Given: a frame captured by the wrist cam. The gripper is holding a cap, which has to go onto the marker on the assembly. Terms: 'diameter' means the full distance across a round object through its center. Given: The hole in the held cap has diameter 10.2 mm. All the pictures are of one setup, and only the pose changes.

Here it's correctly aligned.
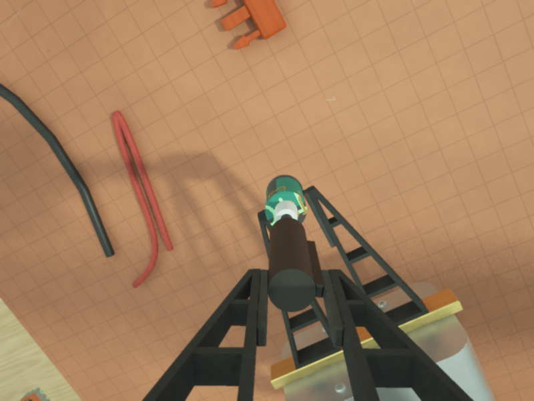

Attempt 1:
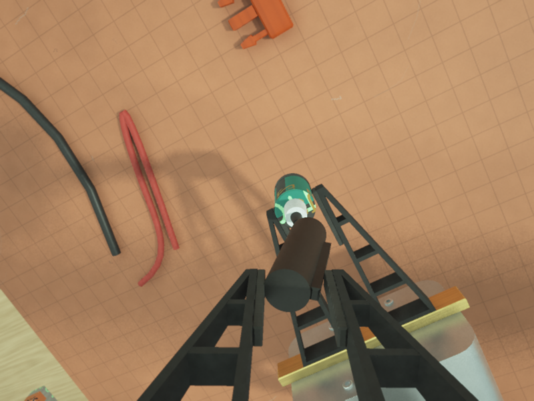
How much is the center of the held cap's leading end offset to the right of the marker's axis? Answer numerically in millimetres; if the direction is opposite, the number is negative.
+3.5
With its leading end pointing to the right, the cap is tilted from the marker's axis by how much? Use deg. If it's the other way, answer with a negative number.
+12
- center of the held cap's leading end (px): [308, 233]
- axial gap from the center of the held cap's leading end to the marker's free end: 11.5 mm

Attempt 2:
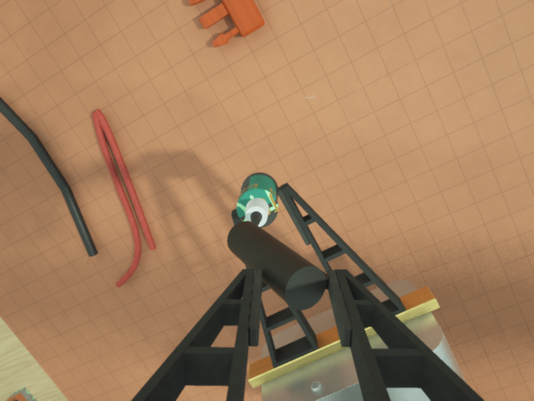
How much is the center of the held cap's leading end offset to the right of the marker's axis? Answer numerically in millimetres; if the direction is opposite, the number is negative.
-3.3
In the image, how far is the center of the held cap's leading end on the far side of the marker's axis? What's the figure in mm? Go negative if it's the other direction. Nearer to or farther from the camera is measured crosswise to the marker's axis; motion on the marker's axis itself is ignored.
+2.1
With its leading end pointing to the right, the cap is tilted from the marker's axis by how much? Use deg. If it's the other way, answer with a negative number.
-27
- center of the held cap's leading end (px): [243, 238]
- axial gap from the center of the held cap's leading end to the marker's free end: 11.7 mm

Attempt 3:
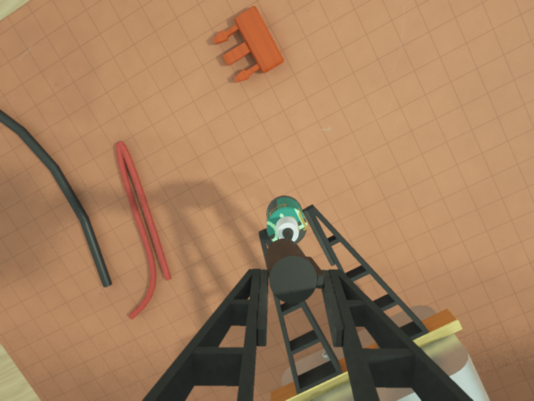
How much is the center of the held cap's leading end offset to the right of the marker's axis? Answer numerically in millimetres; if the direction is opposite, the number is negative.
-2.8
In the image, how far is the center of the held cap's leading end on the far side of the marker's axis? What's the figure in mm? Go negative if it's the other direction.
+2.9
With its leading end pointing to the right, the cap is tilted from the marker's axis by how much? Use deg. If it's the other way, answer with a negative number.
-3
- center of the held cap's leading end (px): [283, 255]
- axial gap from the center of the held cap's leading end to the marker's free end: 12.7 mm

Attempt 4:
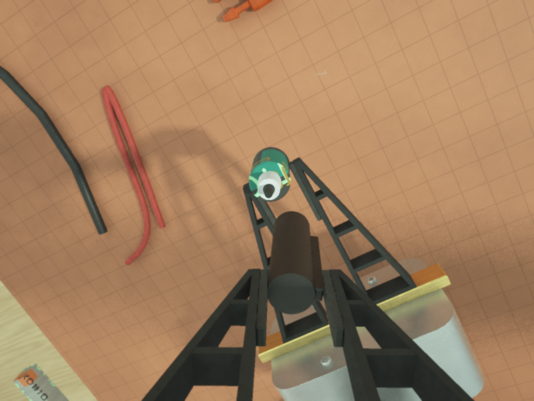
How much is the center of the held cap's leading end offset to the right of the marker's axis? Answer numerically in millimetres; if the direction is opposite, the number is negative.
+8.5
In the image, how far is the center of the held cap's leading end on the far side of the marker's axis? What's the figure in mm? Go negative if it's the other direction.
+8.5
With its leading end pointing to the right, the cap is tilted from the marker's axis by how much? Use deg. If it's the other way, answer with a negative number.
+1
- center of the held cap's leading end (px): [291, 227]
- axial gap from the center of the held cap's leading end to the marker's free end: 11.0 mm

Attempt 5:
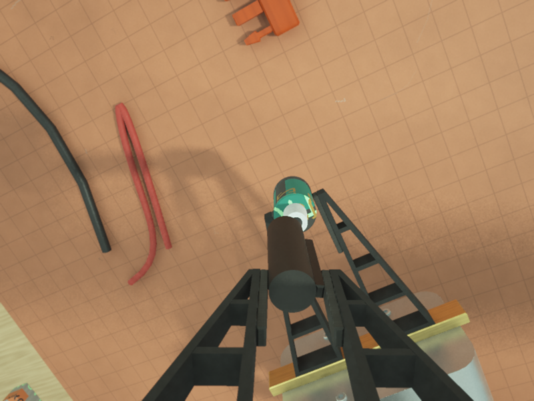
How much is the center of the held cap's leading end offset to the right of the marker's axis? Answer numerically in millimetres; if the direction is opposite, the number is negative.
-4.4
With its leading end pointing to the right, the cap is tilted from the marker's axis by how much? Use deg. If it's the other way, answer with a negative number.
-1
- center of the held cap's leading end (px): [284, 232]
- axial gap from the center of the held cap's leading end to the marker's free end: 2.8 mm

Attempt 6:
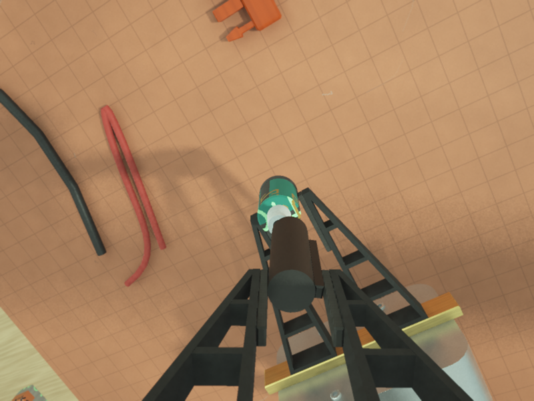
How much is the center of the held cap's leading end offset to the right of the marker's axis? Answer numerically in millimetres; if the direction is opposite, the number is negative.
+3.7
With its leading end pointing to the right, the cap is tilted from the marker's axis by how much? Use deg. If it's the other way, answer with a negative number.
+1
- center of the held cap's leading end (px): [289, 232]
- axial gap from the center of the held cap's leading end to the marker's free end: 0.5 mm

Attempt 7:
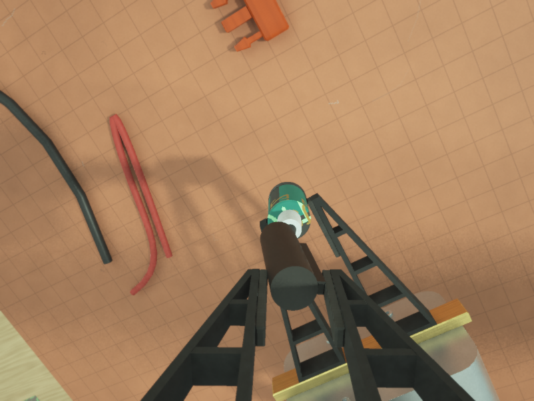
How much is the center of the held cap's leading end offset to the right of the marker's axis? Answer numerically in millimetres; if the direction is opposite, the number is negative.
-4.6
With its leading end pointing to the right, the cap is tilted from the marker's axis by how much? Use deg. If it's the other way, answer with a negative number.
-6
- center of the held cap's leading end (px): [277, 238]
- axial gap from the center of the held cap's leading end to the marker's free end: 1.4 mm
